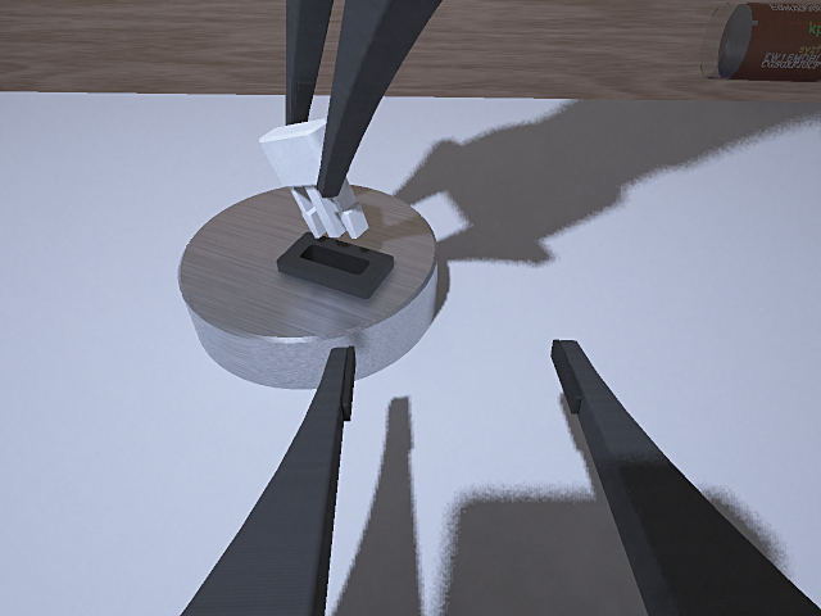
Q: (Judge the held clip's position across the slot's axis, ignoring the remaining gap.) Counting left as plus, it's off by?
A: -3 mm
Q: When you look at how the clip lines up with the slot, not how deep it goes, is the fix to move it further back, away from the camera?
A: No
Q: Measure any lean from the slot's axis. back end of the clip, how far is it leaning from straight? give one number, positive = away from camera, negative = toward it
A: +13°
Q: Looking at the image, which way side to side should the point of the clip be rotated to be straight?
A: Left
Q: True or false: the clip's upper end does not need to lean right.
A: false
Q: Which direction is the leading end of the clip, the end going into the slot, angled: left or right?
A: right
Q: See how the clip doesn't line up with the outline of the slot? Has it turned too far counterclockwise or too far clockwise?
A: clockwise
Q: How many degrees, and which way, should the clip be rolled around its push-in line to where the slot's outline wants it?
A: 9° counterclockwise.
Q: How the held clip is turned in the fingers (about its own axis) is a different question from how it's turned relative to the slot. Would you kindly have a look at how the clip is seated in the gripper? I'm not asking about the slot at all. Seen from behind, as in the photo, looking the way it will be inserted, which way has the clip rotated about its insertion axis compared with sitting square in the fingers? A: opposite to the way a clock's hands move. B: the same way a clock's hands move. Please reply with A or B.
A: A
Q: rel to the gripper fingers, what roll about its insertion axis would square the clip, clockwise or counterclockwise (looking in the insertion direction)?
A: clockwise
